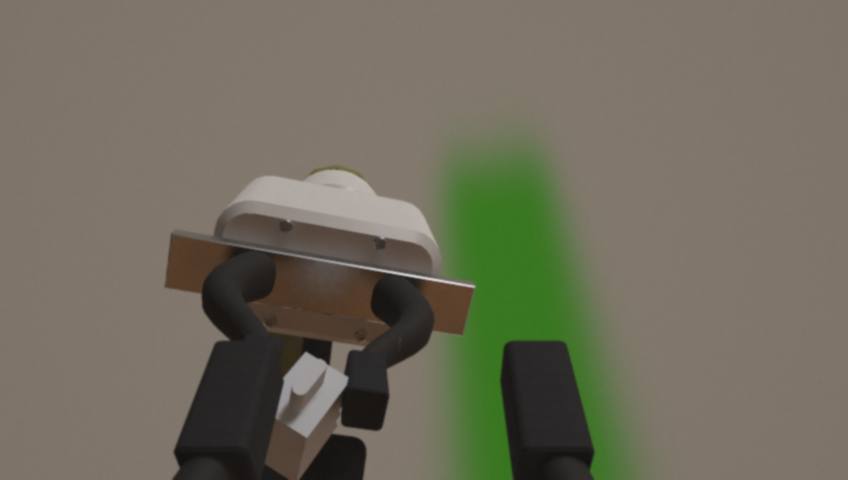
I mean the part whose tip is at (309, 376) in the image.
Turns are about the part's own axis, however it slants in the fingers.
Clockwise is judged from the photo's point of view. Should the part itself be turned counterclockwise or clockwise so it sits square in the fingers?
counterclockwise

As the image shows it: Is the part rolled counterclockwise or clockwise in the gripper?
clockwise
